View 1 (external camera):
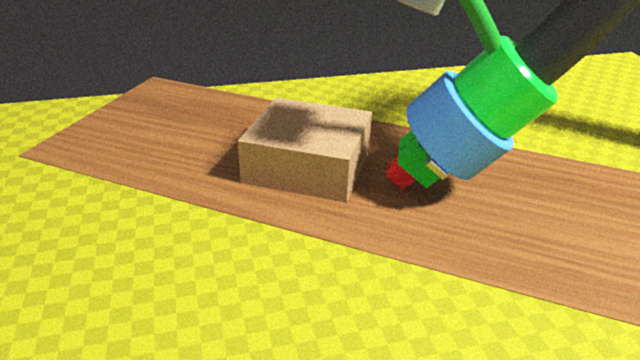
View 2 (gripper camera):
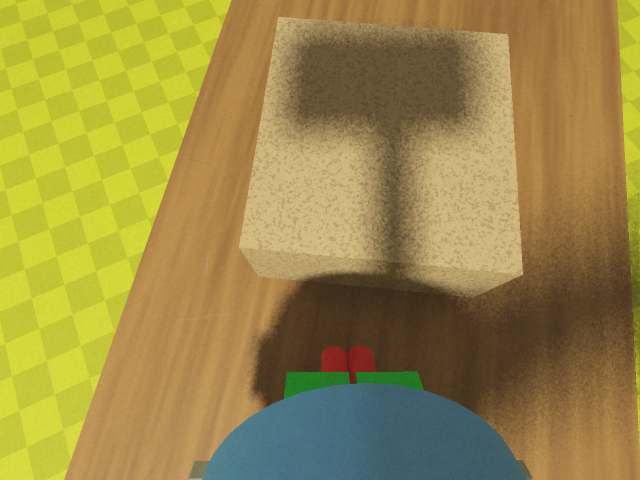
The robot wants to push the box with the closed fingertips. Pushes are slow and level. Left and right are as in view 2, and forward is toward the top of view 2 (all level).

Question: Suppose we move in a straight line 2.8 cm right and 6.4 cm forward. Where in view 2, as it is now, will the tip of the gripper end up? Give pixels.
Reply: [406, 215]

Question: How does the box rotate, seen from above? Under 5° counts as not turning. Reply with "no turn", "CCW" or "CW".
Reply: CCW

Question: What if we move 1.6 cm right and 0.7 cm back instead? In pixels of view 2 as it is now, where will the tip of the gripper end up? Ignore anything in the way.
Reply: [387, 388]

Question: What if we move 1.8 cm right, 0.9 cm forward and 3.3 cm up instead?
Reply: [409, 338]

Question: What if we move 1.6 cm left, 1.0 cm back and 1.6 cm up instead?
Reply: [304, 400]

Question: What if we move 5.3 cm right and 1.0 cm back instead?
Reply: [486, 396]

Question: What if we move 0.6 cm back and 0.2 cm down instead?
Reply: [346, 384]
